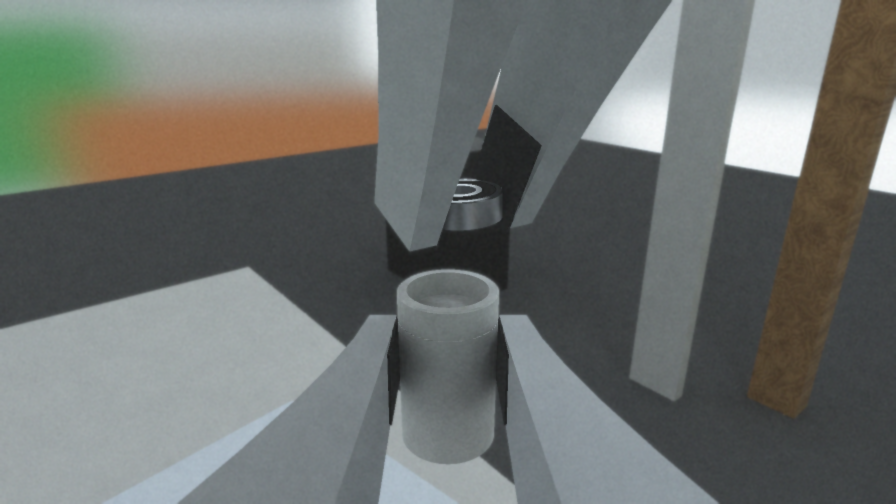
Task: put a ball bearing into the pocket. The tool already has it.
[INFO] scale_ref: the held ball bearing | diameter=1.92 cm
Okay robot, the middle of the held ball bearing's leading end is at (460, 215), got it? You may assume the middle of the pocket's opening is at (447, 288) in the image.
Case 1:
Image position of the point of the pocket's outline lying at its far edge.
(448, 272)

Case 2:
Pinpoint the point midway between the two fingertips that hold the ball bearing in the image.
(453, 219)

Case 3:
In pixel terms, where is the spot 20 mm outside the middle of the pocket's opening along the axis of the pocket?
(447, 208)

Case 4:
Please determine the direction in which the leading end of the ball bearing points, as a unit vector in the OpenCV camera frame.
[0.04, 0.92, 0.38]

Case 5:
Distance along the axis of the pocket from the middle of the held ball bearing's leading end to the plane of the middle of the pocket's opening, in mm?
18 mm

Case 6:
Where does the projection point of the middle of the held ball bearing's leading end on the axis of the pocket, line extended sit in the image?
(447, 218)

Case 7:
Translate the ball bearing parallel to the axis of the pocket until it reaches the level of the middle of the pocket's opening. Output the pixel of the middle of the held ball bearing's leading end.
(460, 285)

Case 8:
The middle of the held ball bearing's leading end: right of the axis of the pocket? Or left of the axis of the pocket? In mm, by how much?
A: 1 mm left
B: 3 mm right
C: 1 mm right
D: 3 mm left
B

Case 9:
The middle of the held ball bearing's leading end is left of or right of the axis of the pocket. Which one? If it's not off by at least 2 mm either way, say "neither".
Right

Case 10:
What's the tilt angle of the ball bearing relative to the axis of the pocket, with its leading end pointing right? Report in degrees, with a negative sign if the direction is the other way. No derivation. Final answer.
+2.2

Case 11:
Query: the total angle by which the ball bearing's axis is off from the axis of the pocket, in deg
2.4°
